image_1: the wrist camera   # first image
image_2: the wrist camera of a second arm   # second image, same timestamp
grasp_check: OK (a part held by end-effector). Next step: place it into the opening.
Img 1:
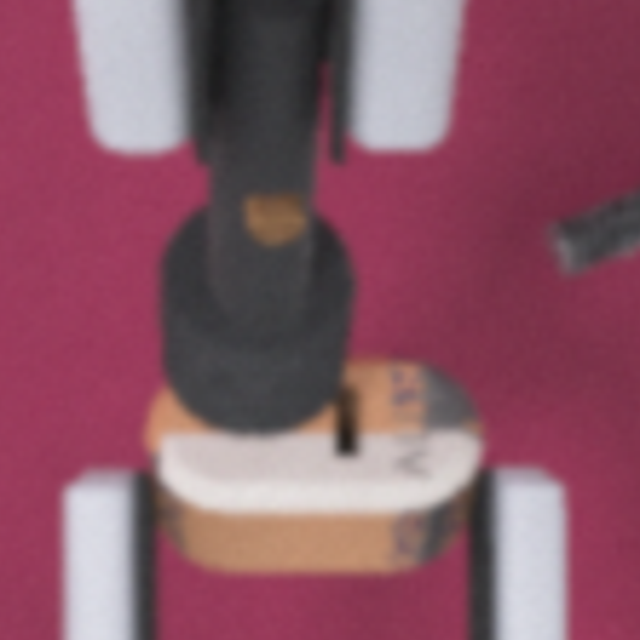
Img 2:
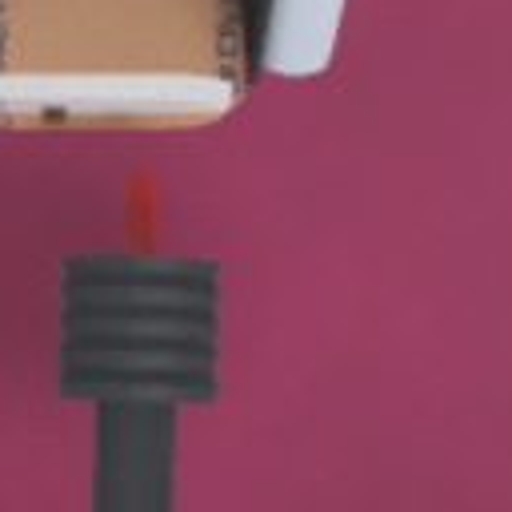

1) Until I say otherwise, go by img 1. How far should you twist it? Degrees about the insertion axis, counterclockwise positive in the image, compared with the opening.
-8

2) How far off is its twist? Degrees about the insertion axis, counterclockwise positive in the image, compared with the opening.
+8

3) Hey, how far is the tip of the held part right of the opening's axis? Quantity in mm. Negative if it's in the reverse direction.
-9.2

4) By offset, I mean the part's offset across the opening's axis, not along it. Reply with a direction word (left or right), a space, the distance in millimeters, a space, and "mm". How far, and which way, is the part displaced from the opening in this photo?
left 9.2 mm

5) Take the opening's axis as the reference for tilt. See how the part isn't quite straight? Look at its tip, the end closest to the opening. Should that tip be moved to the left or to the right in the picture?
Right

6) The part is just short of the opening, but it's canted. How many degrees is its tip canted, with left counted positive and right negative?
+2°

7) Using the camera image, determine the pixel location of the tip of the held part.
(251, 403)

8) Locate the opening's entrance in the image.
(346, 420)

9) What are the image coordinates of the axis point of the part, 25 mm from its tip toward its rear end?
(258, 254)

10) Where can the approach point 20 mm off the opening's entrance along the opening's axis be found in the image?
(353, 311)

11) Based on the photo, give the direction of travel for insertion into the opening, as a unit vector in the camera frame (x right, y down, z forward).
[0.00, 0.43, 0.90]

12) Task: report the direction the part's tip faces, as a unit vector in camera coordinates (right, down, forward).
[-0.03, 0.44, 0.90]

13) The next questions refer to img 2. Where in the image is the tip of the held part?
(143, 176)

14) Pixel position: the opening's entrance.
(54, 115)

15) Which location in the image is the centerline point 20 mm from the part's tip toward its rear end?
(137, 373)

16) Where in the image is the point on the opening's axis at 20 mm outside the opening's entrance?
(53, 308)

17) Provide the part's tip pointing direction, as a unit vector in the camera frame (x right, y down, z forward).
[0.04, -1.00, 0.05]

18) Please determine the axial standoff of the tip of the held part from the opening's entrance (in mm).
6.7 mm

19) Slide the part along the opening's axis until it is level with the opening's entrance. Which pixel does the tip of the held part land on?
(143, 111)

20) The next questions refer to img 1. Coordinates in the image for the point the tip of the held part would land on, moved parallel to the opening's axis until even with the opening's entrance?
(252, 437)
